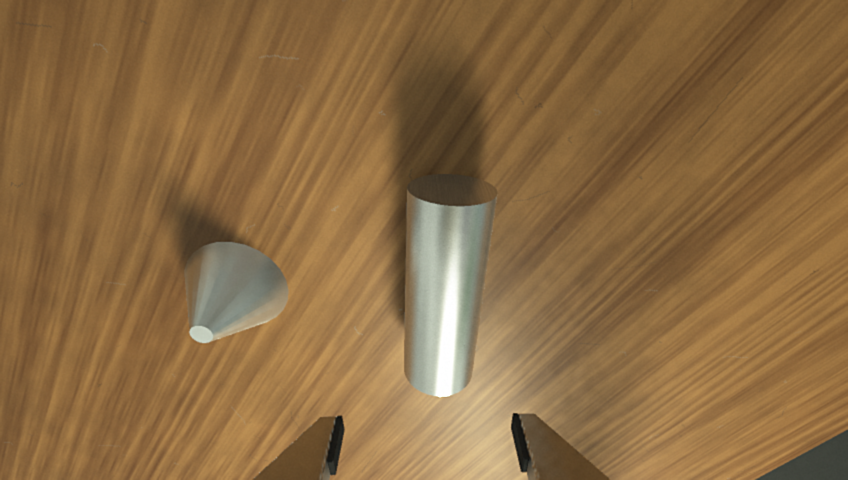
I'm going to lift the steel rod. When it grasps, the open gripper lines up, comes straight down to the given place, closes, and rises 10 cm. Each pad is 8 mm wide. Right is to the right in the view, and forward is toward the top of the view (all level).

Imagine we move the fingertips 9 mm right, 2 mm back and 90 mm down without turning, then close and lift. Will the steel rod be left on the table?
No

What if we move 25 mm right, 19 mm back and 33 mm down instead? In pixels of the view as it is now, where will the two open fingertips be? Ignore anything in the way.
(416, 381) and (545, 379)
